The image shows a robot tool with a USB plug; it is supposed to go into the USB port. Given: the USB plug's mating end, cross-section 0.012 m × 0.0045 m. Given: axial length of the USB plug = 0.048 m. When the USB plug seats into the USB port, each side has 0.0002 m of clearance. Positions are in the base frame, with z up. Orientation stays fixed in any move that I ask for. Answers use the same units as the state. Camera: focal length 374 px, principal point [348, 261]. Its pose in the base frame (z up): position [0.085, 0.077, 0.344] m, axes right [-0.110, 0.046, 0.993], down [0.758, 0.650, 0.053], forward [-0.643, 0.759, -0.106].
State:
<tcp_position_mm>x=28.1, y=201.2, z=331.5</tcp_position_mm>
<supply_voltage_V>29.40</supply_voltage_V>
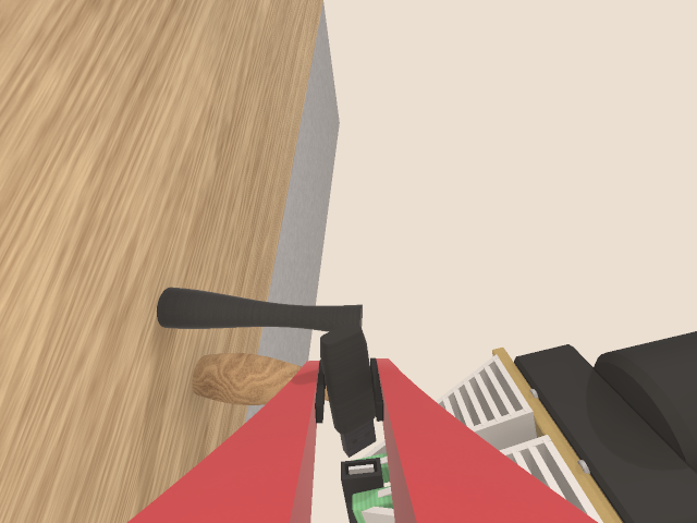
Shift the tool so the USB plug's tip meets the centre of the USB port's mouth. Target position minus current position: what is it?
x=4.7, y=11.9, z=0.5
